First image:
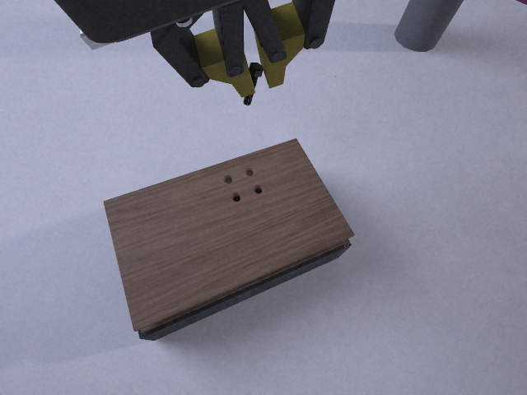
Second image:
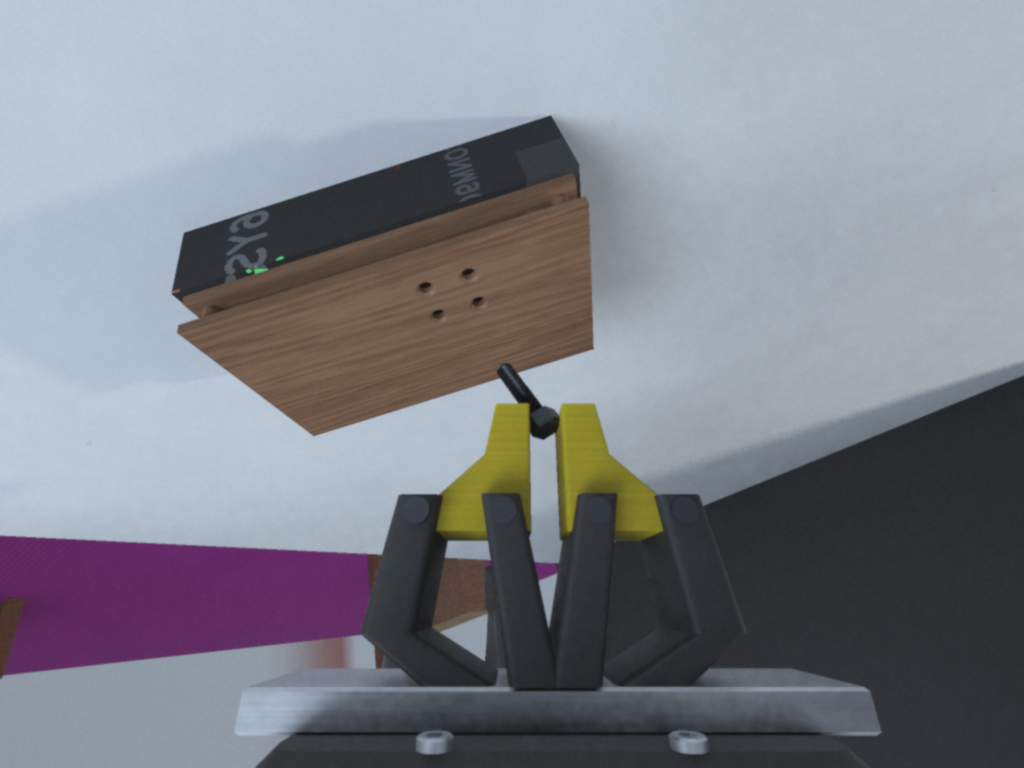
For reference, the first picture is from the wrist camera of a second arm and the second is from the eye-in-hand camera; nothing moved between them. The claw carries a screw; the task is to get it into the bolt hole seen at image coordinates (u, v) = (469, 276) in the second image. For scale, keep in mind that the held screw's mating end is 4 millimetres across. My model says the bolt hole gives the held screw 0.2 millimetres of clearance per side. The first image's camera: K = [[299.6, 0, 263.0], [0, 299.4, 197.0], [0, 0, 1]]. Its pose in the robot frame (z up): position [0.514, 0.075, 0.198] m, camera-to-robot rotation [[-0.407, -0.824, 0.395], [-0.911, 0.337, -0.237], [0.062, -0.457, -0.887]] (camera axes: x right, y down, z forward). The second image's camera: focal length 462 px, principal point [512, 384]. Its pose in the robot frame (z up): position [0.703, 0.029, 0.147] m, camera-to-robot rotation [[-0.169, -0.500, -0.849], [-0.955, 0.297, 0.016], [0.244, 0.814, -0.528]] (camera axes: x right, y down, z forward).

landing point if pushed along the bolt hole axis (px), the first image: [245, 155]
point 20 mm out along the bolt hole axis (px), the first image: [250, 152]
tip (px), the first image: [246, 103]
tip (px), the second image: [503, 369]
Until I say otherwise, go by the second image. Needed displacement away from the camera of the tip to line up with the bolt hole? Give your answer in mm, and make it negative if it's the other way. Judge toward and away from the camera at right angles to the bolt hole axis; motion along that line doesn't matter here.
12.3
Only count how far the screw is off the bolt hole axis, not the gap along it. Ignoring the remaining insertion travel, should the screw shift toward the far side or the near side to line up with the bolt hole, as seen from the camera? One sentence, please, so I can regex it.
It should shift toward the far side.
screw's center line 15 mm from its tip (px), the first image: [254, 75]
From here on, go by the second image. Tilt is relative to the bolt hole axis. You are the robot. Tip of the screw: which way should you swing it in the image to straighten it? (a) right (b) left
a
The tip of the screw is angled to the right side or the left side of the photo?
It is angled to the left side.
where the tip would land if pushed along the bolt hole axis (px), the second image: [466, 243]
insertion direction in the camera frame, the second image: [-0.24, -0.81, 0.53]
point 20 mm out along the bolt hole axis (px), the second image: [483, 325]
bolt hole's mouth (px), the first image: [250, 172]
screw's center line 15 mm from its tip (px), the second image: [536, 413]
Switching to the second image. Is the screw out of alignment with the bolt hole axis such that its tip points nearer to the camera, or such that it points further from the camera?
further
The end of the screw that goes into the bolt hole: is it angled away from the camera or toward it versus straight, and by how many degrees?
Away from the camera, 7°
